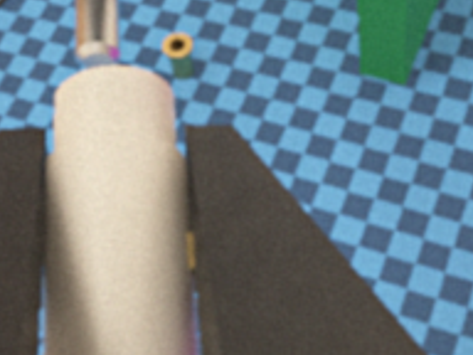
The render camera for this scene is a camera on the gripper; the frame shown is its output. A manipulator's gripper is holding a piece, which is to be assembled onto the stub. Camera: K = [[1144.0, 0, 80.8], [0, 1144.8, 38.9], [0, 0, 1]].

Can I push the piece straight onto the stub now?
Not yet. Move the piece 2.2 mm left. Then guide it straight on.

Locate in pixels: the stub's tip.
(97, 62)

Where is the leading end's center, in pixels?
(114, 98)

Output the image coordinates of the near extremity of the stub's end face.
(97, 53)

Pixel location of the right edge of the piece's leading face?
(173, 97)

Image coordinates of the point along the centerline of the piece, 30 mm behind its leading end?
(119, 309)

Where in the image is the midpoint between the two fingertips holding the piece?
(115, 147)

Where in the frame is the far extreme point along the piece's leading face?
(114, 129)

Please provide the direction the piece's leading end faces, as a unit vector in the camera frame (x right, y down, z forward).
[0.00, -0.81, 0.59]

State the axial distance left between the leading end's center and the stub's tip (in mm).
6.1 mm

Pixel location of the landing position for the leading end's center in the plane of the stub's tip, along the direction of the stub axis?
(113, 61)

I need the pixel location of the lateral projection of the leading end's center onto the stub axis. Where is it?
(98, 98)
